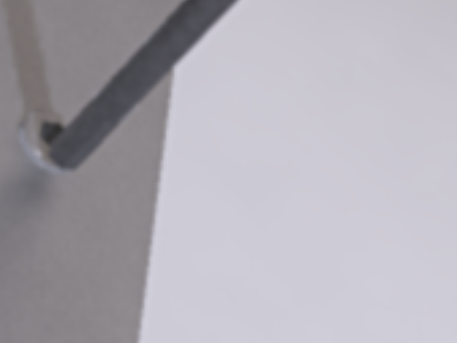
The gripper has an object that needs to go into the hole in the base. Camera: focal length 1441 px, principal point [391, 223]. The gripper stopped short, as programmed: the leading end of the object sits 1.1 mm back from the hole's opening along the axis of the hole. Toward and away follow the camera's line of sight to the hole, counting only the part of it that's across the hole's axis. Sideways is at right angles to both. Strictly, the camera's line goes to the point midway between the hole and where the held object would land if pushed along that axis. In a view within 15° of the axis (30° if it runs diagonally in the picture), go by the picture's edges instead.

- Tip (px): [62, 157]

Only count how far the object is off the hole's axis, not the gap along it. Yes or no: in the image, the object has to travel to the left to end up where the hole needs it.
Yes

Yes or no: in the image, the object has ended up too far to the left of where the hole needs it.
No
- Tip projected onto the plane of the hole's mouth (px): [57, 162]

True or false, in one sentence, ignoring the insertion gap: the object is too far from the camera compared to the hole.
False, it is not too far from the camera.

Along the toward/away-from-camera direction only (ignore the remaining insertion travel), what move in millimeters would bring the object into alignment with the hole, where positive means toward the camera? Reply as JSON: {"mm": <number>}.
{"mm": -3.1}
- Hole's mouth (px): [56, 136]

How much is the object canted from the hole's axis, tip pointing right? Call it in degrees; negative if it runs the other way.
1
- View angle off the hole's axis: 48°
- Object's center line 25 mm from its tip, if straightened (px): [187, 31]
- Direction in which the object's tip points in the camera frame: [-0.64, 0.52, 0.57]
